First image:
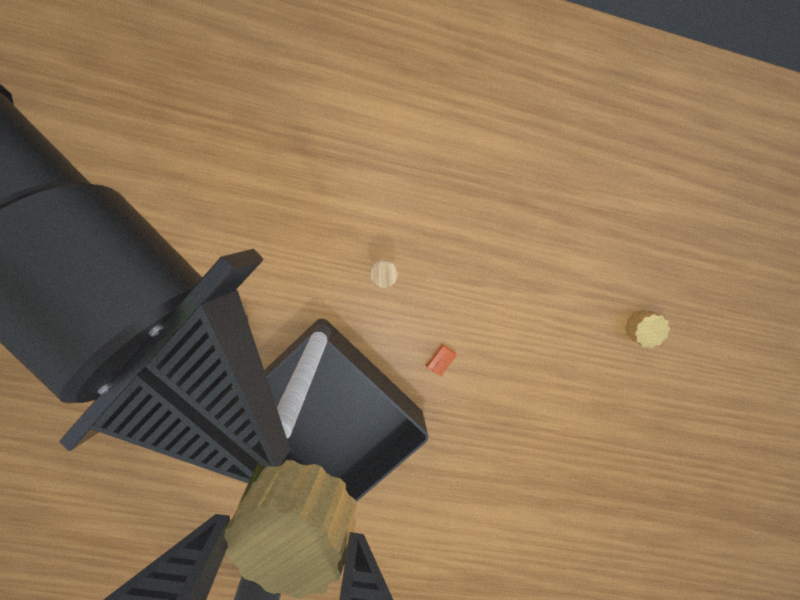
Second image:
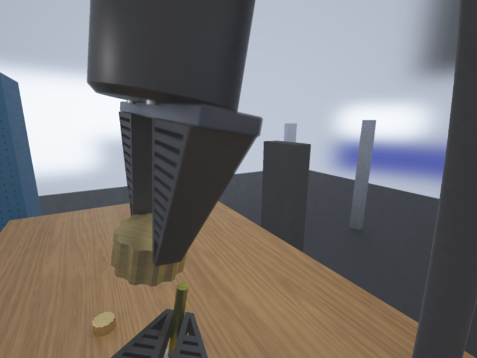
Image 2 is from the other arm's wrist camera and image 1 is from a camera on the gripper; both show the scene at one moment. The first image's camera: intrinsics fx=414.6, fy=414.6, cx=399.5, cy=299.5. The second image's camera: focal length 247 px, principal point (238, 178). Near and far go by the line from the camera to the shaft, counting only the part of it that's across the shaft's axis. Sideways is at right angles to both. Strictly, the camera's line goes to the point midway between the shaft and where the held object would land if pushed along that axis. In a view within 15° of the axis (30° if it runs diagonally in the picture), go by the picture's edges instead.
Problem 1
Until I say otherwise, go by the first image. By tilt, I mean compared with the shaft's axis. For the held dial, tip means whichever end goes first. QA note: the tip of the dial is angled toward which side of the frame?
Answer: Right
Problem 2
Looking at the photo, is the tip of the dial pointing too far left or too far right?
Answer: It's pointing too far right.
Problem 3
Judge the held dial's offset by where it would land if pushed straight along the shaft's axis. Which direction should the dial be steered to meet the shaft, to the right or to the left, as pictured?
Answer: It should be steered to the left.
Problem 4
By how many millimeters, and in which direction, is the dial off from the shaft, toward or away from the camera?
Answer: 13.8 mm toward the camera
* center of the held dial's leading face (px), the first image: (304, 504)
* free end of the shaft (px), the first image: (245, 507)
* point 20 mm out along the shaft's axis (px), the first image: (220, 564)
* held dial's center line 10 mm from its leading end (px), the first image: (292, 530)
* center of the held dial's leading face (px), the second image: (149, 260)
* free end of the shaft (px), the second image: (182, 286)
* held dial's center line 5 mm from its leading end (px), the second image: (151, 252)
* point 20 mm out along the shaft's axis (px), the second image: (187, 247)
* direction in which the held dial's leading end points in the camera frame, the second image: [-0.23, 0.93, 0.29]
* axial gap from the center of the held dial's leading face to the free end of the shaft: 3.8 mm
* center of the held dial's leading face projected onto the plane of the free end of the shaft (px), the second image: (149, 267)
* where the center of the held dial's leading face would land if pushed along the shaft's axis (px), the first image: (306, 494)
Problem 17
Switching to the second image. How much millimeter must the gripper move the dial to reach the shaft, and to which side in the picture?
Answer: 16.9 mm to the right
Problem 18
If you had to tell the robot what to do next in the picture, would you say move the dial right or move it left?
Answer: I'd say move it right.
